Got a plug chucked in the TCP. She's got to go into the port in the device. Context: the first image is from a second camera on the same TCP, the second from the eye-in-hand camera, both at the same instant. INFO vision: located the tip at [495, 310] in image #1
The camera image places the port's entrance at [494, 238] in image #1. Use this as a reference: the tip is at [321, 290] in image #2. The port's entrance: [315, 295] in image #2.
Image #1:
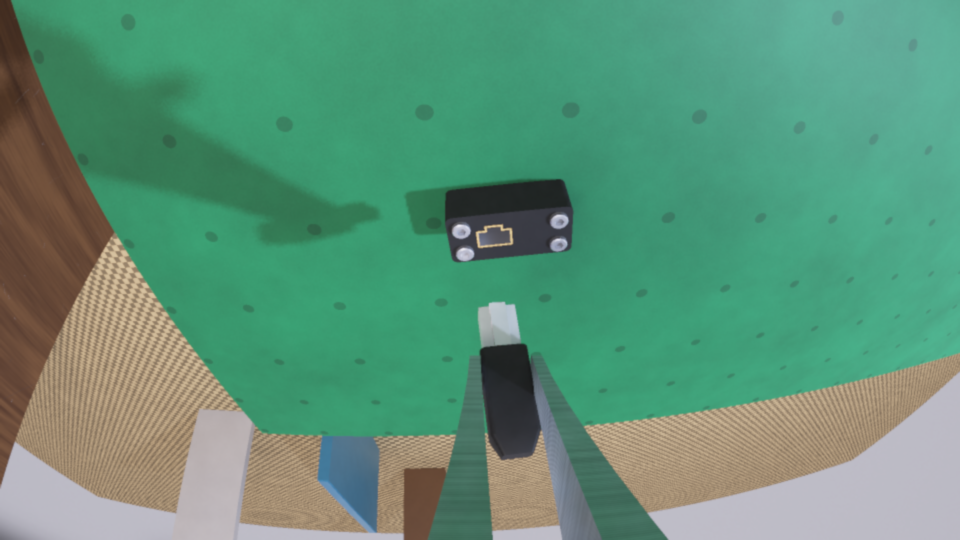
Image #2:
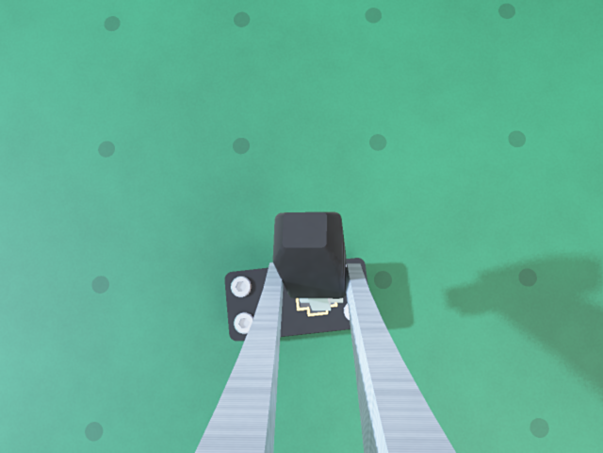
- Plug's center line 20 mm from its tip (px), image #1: [504, 367]
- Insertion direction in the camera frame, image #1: [-0.06, -0.73, 0.68]
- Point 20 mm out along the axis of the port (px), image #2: [314, 291]
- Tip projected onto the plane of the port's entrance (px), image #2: [322, 299]
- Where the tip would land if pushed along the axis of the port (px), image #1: [488, 236]
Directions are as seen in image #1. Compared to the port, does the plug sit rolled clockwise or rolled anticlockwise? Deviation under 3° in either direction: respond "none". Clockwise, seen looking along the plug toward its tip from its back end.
Clockwise
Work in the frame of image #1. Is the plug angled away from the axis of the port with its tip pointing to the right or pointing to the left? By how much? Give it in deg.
3° left
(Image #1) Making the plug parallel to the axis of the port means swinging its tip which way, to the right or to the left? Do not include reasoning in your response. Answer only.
Right
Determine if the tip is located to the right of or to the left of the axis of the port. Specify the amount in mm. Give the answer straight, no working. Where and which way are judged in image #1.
2.1 mm left
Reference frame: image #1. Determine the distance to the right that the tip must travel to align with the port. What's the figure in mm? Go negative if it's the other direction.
2.1
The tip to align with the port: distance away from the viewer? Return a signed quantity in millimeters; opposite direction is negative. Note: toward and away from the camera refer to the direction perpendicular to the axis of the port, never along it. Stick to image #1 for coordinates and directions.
1.3
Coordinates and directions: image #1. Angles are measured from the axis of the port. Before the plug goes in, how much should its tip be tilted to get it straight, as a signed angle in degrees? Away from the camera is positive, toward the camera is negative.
+11°
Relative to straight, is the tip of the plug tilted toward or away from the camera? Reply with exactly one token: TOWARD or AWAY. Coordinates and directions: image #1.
TOWARD
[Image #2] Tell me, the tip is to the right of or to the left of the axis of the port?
Right
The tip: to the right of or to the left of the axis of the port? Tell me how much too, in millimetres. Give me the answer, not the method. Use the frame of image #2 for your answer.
2.2 mm right
